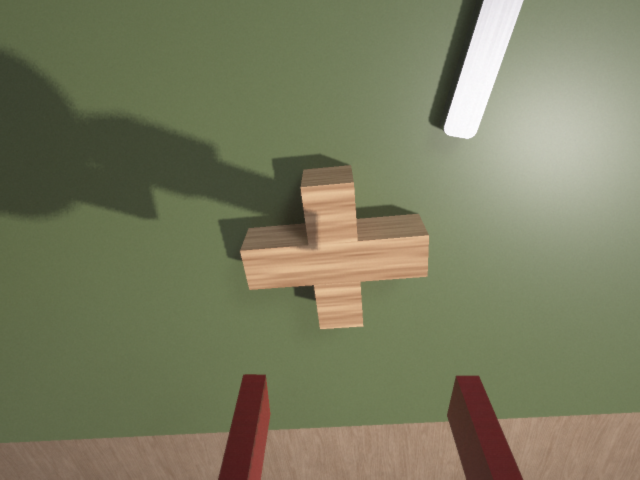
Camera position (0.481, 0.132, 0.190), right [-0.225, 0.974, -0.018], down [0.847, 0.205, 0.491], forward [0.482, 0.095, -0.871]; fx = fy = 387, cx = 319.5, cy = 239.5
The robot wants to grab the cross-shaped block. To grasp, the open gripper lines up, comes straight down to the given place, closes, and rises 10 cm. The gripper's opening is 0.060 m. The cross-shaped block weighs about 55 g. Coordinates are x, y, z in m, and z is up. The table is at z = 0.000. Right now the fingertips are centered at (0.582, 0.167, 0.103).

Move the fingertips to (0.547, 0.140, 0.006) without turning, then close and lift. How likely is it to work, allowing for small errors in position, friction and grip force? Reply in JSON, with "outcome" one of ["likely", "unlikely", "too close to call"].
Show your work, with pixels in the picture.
Open fingertips: (252, 174) and (372, 173)
Their height above the table: 0.006 m
Way in: clear.
The fingers overlap it by 0.018 m from their tips.
Width at the pads: 0.025 m
Once gripped, the pads press on it about 5° from head-on.
Weight: about 55 g
Center of mass: (334, 251), 0.039 m horizontally from the middle of where it's gripped
The pads can hold that.
Answer: {"outcome": "likely"}

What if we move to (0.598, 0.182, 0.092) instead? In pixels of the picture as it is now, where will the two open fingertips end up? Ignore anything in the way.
(306, 400) and (465, 401)

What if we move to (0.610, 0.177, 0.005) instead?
(299, 286) and (401, 287)

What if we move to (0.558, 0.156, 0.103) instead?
(247, 333) and (449, 333)

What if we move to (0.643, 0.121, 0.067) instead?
(164, 395) and (290, 396)

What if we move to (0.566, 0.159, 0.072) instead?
(266, 291) and (425, 292)

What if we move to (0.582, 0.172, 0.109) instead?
(281, 411) and (470, 413)

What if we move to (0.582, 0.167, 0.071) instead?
(279, 325) and (428, 326)
